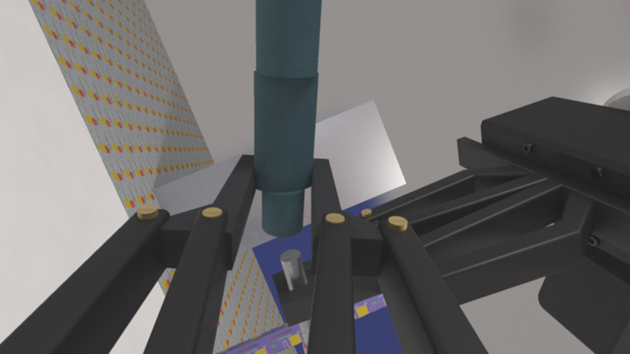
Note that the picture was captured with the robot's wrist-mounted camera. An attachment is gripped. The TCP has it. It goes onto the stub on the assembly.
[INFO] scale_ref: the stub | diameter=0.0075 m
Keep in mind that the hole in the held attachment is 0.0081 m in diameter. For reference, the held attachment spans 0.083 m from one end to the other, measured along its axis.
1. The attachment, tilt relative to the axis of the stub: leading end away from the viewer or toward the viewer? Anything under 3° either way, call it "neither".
Away
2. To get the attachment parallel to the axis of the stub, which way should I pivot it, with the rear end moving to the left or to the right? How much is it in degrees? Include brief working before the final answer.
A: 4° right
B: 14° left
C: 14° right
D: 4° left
Leading end at (282, 226)
50 mm back along its center line: (286, 84)
If it were straight, that would be at (243, 87)
The difference has a component of 41.4 px to the right
At about 3.3 px/mm, that's 41.4 / 3.3 = 12.5 mm
Its rear end leans asin(12.5 / 50) = 14° that way, so its leading end points to the left
So: B
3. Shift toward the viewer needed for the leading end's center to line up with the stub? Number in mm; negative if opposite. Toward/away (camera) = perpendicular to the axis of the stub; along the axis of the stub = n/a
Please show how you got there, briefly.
Leading end at (282, 226), stub at (290, 255)
Gap along the axis ≈ 11.5 mm
Pushed straight on, it lands at (289, 253)
Its miss has a component of 2.3 px away from the viewer
Scale that way ≈ 1.51 px/mm
Offset = 2.3 / 1.51 = 1.5 mm
So: 1.5
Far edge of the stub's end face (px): (288, 250)
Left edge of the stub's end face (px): (280, 258)
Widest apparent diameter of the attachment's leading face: 41 px
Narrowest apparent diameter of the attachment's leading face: 21 px
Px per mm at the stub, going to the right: 2.8
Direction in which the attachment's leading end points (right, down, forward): [-0.06, 0.91, 0.41]
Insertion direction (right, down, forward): [0.20, 0.90, 0.40]
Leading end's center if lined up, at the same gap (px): (282, 228)
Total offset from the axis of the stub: 1.5 mm
